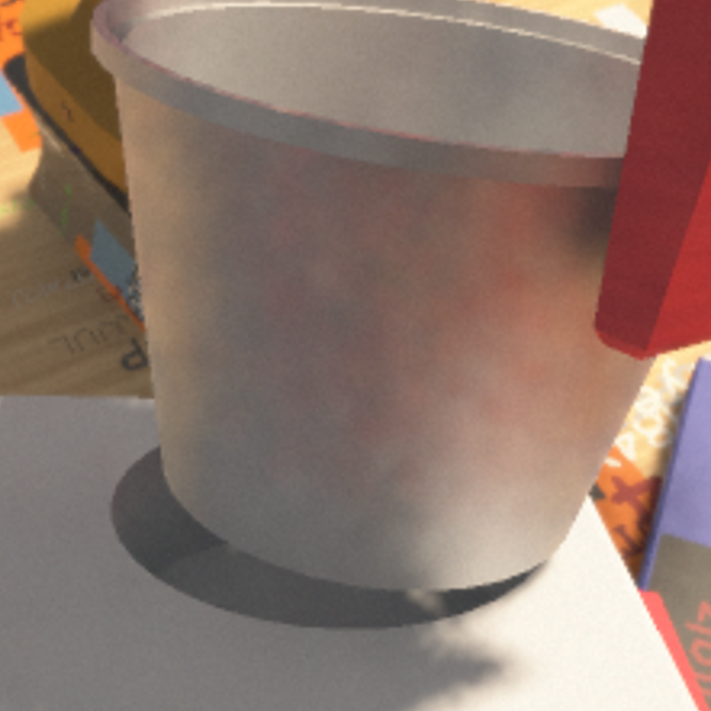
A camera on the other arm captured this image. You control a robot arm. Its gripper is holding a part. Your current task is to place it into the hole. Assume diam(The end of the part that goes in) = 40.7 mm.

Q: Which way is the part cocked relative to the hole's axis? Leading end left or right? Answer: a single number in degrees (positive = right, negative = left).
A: -4.1

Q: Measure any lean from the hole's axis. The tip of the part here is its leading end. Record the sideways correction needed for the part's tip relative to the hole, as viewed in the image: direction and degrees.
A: Right, 4.1°

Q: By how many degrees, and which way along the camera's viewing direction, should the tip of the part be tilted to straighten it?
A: 1.7° toward the camera

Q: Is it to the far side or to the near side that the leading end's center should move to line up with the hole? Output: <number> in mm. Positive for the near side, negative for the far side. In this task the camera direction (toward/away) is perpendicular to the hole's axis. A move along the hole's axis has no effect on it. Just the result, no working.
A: -0.6
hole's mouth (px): (329, 506)
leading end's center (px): (368, 471)
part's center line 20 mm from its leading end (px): (401, 280)
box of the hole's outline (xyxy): [111, 414, 547, 628]
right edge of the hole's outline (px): (547, 523)
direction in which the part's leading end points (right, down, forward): [-0.12, 0.85, 0.52]
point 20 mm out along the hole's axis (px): (342, 318)
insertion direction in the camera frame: [-0.05, 0.87, 0.49]
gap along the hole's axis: 4.5 mm
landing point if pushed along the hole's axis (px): (365, 512)
